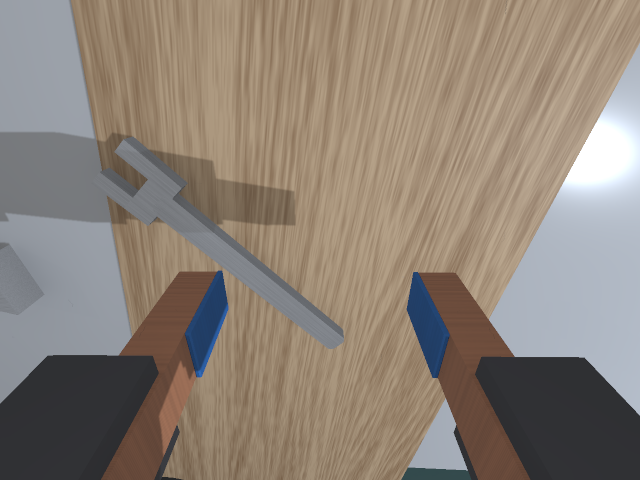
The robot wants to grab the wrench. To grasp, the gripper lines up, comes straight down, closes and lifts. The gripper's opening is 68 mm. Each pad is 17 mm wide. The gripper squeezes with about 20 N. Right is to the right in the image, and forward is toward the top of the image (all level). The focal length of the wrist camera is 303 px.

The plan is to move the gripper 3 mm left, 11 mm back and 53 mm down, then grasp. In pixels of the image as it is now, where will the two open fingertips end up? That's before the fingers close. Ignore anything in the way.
(250, 245) and (375, 246)

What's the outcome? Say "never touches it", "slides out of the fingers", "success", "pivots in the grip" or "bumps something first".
bumps something first
